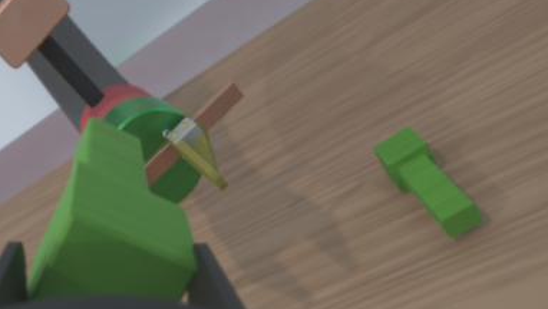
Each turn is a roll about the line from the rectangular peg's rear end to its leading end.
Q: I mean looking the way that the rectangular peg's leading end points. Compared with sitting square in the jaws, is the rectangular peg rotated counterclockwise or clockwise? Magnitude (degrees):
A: clockwise, 24°

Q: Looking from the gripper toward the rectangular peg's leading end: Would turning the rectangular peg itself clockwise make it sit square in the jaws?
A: no

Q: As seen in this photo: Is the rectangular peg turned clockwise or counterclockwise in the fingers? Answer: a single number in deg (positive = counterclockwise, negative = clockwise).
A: -24

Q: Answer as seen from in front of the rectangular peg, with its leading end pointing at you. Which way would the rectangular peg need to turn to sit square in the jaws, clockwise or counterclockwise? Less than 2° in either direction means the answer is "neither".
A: clockwise

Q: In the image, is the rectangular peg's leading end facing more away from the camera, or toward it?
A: away
